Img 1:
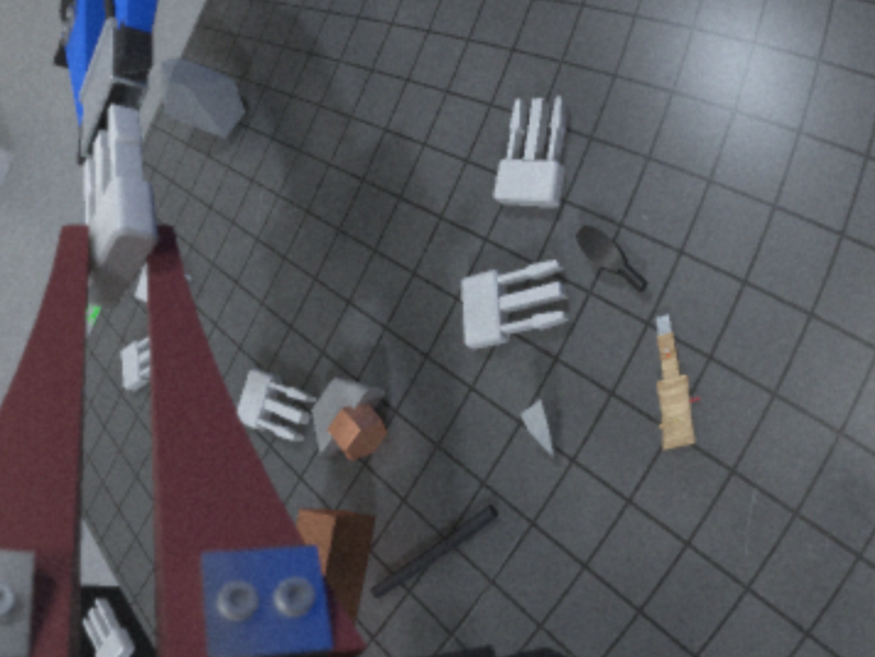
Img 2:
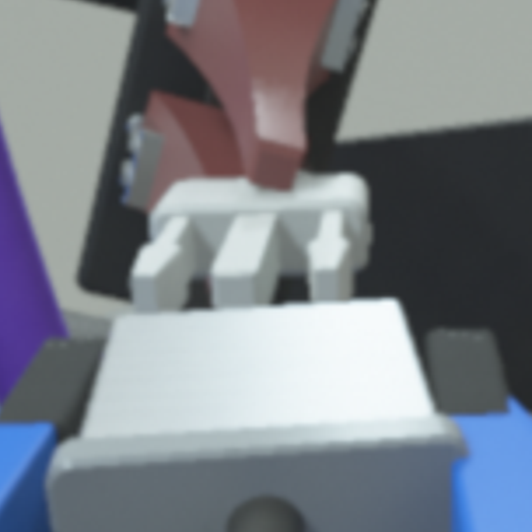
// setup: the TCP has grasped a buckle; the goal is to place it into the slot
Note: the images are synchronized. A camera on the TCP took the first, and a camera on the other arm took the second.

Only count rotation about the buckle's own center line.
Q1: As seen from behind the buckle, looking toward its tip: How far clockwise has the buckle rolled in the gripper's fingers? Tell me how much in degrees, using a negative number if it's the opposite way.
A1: +19
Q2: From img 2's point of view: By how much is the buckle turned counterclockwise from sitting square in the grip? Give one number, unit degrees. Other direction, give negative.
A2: +19
